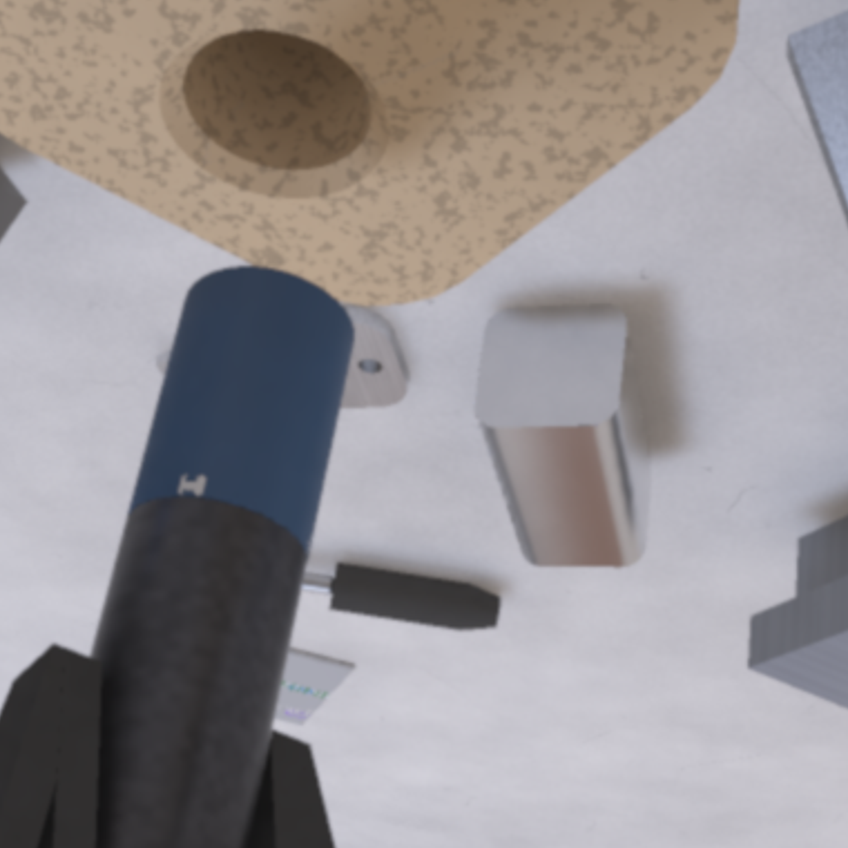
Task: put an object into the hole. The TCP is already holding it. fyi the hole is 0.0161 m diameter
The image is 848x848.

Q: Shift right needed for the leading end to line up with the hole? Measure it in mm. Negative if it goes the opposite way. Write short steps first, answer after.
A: Leading end at (270, 319), hole at (273, 119)
Gap along the axis ≈ 16.8 mm
Pushed straight in, it lands at (302, 156)
Its miss has a component of 35.5 px right
Scale that way ≈ 11.85 px/mm
Offset = 35.5 / 11.85 = 3.0 mm
So: -3.0

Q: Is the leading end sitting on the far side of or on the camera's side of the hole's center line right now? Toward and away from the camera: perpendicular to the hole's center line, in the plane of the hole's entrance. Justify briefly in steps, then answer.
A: Leading end at (270, 319), hole at (273, 119)
Gap along the axis ≈ 16.8 mm
Pushed straight in, it lands at (302, 156)
Its miss has a component of 29.5 px away from the camera
Scale that way ≈ 8.13 px/mm
Offset = 29.5 / 8.13 = 3.6 mm
So: far side

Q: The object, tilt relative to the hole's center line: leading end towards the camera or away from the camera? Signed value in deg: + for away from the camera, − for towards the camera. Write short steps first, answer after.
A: If it were straight, the object would be seen about 56° from end-on
It's seen about 55° from end-on
Its back end leans 56 - 55 = 1° towards the camera, so its leading end points away from the camera
So: +1

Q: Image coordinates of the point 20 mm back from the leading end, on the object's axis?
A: (219, 530)

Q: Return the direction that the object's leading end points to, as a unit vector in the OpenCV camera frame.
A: [0.18, -0.91, 0.38]

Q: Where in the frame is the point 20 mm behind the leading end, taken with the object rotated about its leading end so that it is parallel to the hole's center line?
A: (227, 534)
